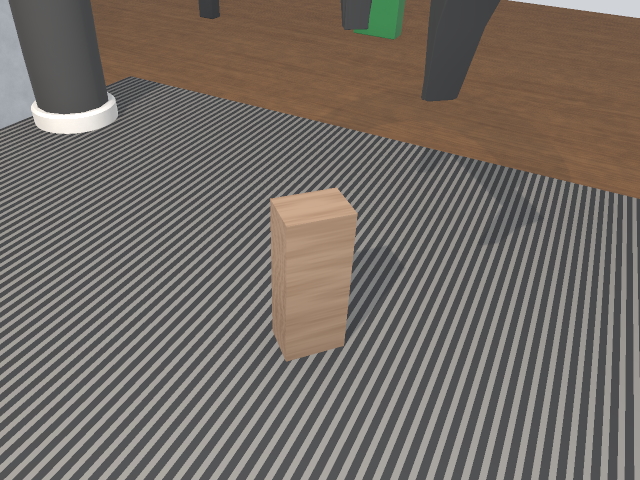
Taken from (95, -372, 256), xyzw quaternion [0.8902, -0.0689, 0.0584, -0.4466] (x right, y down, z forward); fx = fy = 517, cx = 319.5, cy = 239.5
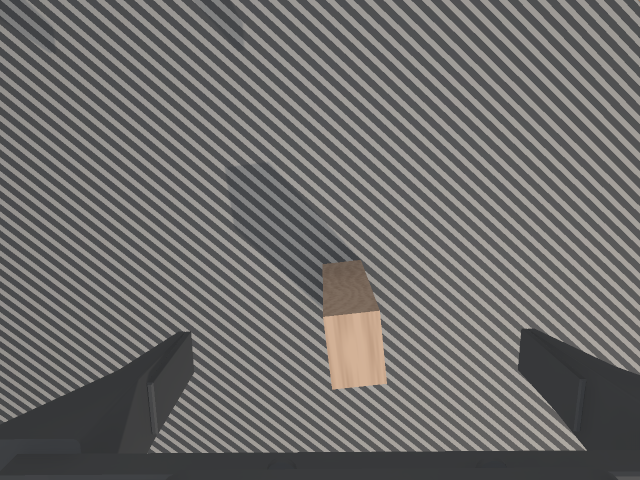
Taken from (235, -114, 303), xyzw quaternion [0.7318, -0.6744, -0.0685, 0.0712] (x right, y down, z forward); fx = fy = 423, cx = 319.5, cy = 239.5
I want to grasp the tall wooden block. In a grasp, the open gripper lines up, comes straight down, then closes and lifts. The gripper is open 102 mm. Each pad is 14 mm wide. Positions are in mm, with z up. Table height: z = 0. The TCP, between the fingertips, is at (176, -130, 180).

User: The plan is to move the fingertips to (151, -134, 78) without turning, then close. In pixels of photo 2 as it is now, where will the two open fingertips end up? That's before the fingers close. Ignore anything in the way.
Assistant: (253, 310) and (435, 309)

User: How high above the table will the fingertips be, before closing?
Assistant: 78 mm

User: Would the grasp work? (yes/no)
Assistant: yes

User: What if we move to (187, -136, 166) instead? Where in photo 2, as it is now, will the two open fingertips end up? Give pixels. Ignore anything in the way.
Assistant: (224, 305) and (525, 302)

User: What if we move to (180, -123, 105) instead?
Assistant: (226, 273) and (437, 271)
